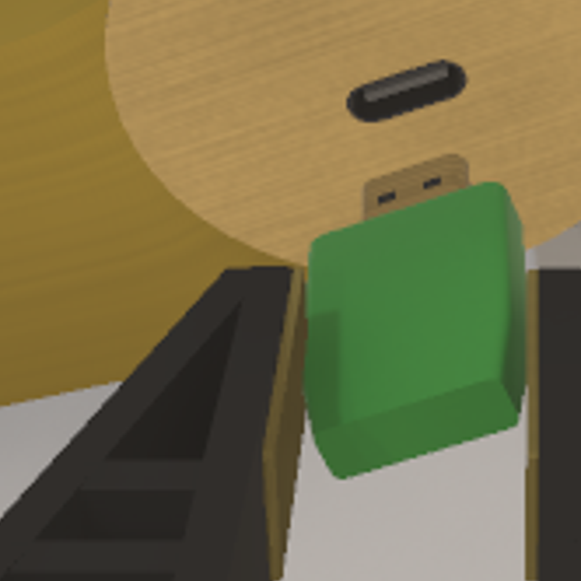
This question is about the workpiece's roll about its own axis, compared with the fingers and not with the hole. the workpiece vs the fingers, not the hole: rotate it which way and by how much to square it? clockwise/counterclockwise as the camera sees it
clockwise, 20°

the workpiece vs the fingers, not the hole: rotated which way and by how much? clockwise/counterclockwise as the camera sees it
counterclockwise, 20°

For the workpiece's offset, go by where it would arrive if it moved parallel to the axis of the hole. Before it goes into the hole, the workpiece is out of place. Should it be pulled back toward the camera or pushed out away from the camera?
Pulled back

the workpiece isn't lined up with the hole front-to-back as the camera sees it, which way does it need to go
forward, toward the camera

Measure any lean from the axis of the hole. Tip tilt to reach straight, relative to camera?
5° toward the camera.

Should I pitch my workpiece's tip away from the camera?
No.
